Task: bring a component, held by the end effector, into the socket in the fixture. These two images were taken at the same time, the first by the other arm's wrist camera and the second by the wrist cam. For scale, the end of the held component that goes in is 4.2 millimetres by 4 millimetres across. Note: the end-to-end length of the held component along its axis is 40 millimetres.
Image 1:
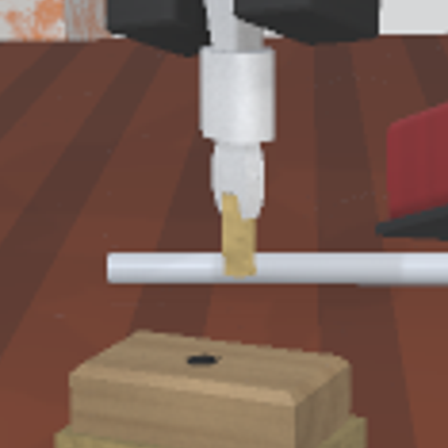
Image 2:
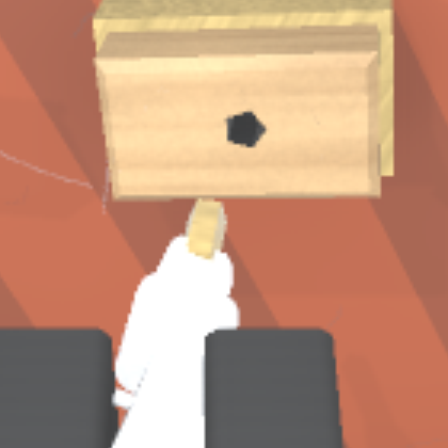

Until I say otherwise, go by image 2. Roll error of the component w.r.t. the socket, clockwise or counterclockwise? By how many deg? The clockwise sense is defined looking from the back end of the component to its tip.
27° clockwise

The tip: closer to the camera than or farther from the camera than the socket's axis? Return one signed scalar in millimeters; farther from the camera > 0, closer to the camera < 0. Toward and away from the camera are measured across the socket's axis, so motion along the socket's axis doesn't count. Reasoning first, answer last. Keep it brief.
Image 2: tip at (208, 213), socket at (244, 129)
Image 1: tip at (239, 273), socket at (202, 360)
Let g be the gap along the axis, d the offset away from image 2's camera, and s the offset to the right in image 2
s ≈ -2.0 mm
In image 2 it looks 9.7 mm out along the axis: 0.47 g + 0.88 d + 0.01 s = 9.7
In image 1 it looks 11.1 mm out along the axis: 0.95 g + 0.23 d + 0.2 s = 11.1
Solving: g = 10.8 mm, d = 5.3 mm
Answer: +5.3
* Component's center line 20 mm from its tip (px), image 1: (237, 118)
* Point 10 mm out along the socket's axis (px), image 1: (201, 286)
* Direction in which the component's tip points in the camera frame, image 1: [0.03, 0.93, 0.36]
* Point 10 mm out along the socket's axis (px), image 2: (236, 172)
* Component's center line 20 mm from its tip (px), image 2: (183, 321)
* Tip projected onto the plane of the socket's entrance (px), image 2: (219, 165)
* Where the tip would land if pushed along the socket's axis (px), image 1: (240, 353)

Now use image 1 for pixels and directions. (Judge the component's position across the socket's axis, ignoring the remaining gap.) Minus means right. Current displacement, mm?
-4.9 mm
